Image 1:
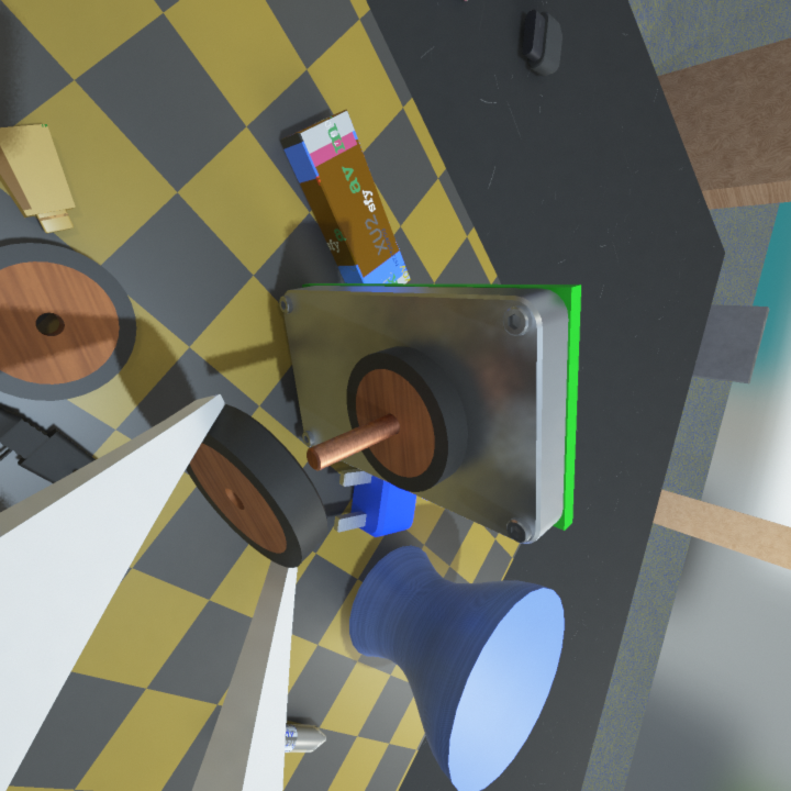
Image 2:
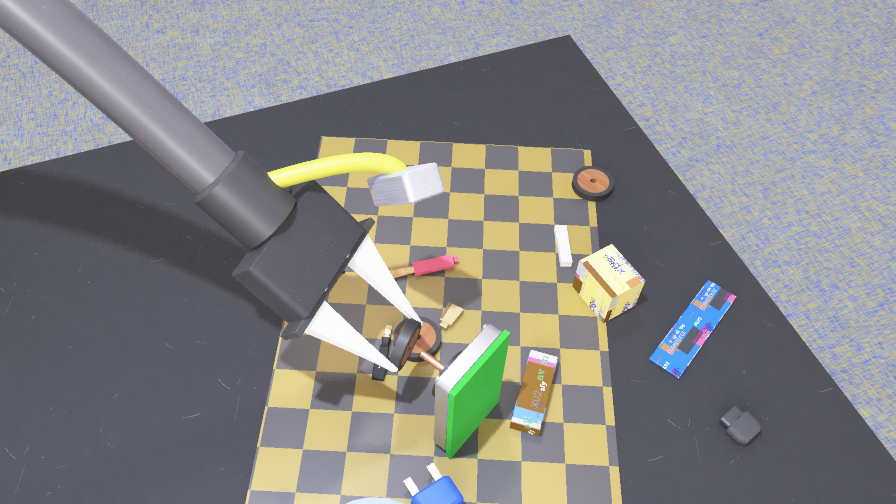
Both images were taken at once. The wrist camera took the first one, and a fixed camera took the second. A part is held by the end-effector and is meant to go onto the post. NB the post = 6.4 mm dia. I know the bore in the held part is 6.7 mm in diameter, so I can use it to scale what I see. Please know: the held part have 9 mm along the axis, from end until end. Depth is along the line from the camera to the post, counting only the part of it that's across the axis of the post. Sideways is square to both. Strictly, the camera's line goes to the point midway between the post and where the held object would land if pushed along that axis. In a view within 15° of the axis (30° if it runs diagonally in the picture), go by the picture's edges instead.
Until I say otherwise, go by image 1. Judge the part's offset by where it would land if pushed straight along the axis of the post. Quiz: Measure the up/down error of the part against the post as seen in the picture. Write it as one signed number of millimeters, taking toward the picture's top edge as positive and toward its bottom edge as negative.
+1.6 mm

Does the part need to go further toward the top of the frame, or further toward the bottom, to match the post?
Further toward the bottom

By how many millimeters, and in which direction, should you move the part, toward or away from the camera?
3.3 mm toward the camera

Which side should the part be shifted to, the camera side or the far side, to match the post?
The camera side, 3.3 mm.

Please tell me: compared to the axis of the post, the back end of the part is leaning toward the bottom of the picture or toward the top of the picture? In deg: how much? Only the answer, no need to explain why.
16.1° down

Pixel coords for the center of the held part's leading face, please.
(264, 474)

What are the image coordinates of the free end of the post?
(312, 460)

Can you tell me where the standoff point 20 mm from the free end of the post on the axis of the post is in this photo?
(240, 492)

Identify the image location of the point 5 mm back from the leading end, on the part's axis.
(248, 487)

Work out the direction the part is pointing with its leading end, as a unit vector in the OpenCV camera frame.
[0.59, -0.53, 0.61]

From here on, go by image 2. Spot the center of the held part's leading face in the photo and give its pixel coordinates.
(410, 347)

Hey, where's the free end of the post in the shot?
(421, 353)

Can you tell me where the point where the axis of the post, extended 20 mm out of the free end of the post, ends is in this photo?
(402, 339)

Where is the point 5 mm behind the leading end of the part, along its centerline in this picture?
(404, 344)

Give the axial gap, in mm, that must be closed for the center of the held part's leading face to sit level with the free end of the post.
11.9 mm

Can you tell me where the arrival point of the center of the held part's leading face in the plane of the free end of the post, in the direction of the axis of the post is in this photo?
(421, 355)

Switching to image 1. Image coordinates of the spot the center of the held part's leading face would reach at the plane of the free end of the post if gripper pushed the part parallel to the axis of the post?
(304, 456)

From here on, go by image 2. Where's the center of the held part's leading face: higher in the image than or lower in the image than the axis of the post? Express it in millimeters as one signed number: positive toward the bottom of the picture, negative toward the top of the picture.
1.6

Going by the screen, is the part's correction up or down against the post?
The correction is up on the screen.
